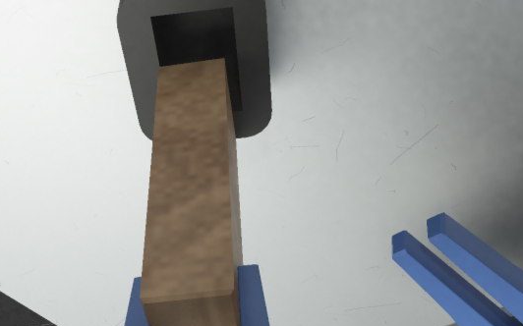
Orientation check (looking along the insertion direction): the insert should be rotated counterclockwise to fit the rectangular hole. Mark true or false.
False
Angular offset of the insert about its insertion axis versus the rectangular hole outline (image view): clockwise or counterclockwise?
counterclockwise
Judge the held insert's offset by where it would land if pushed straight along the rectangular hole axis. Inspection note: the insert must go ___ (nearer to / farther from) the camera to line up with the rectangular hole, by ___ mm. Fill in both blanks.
Nearer to, 12.6 mm
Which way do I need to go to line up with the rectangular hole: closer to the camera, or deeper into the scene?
Closer to the camera.
